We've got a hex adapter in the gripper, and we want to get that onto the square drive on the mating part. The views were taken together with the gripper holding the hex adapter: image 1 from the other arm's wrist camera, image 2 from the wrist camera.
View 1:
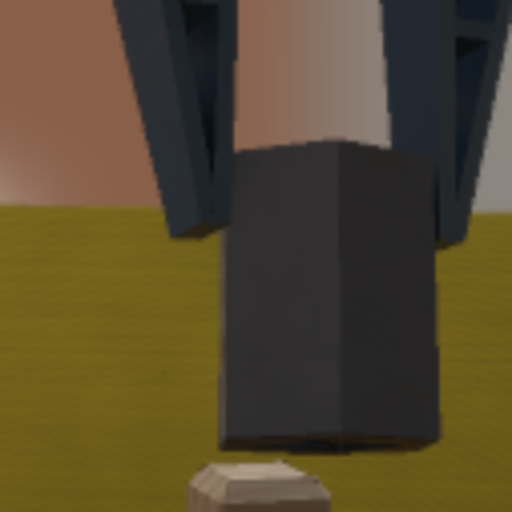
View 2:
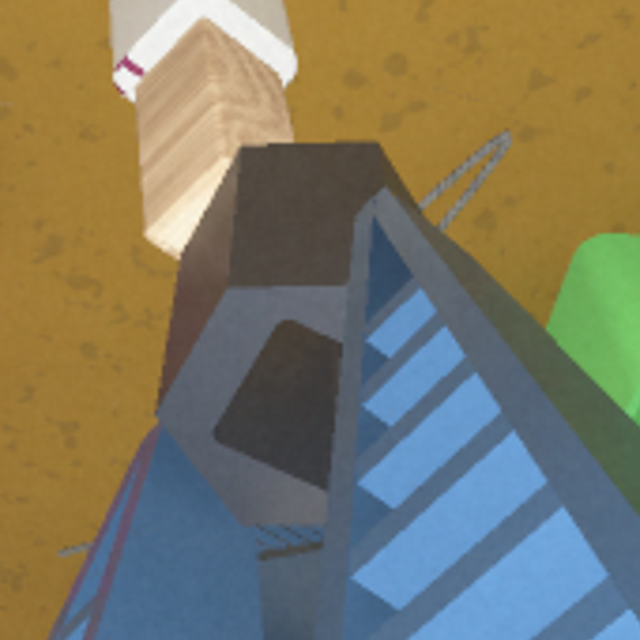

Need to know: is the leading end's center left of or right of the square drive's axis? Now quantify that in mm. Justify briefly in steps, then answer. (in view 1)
Leading end at (326, 446), square drive at (258, 471)
Gap along the axis ≈ 3.2 mm
Pushed straight on, it lands at (325, 477)
Its miss has a component of 67.4 px right
Scale that way ≈ 9.15 px/mm
Offset = 67.4 / 9.15 = 7.4 mm
=> right, 7.4 mm
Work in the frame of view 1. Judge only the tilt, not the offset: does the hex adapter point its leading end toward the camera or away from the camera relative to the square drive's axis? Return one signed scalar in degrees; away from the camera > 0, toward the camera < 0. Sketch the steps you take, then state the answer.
If it were straight, the hex adapter would be seen about 80° from end-on
It's seen about 95° from end-on
Its back end leans 95 - 80 = 15° away from the camera, so its leading end points toward the camera
=> -15
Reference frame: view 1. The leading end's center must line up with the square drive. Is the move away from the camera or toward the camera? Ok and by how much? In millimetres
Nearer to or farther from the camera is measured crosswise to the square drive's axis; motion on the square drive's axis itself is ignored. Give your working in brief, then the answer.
View 1: leading end at (326, 446), square drive at (258, 471)
View 2: leading end at (312, 249), square drive at (230, 239)
Let g be the gap along the axis, d the offset away from view 1's camera, and s the offset to the right in view 1
s ≈ 7.4 mm
In view 1 it looks 2.6 mm out along the axis: 0.98 g + 0.18 d = 2.6
In view 2 it looks 2.1 mm out along the axis: 0.6 g - 0.75 d - 0.28 s = 2.1
Solving: g = 3.2 mm, d = -3.0 mm
=> away, 3.0 mm
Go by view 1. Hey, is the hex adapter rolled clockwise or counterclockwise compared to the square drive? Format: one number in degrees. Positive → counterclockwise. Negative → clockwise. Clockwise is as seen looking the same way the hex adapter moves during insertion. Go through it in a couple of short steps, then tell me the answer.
Across its leading end, its midline runs from (231, 441) to (414, 451)
Matched to the square drive, that would run from (218, 443) to (429, 449)
So it's rolled about 15° counterclockwise
=> +15
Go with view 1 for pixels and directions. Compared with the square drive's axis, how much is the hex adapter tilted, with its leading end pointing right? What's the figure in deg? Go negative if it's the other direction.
+1
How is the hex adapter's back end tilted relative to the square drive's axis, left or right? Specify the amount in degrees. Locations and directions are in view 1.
left, 1°
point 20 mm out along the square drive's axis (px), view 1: (261, 288)
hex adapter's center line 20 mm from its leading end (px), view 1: (324, 264)
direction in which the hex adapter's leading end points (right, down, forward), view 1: [0.00, 0.95, -0.31]
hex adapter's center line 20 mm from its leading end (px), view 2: (314, 345)
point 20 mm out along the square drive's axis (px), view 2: (249, 370)
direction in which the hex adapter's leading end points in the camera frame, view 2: [0.00, -0.50, 0.87]
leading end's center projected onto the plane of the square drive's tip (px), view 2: (307, 229)
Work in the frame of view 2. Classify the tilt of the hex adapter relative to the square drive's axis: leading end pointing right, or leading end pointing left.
right
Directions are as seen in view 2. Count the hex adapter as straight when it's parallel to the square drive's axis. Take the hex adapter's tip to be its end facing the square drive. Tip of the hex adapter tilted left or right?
Right
